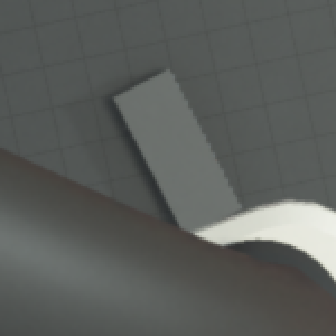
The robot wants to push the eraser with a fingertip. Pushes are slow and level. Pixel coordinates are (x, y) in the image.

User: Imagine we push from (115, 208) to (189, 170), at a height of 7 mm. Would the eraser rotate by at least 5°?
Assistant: Yes
